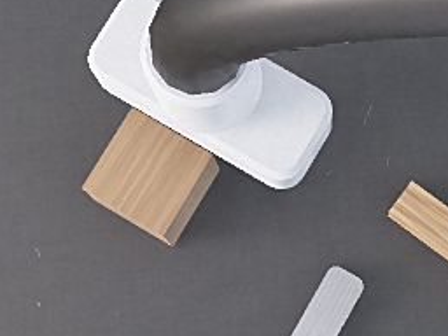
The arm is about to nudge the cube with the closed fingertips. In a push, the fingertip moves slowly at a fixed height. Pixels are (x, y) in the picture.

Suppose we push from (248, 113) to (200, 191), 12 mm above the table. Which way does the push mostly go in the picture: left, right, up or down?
down

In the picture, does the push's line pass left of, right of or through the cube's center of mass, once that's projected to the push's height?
Right of it

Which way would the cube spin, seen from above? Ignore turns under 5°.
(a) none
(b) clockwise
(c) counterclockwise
b
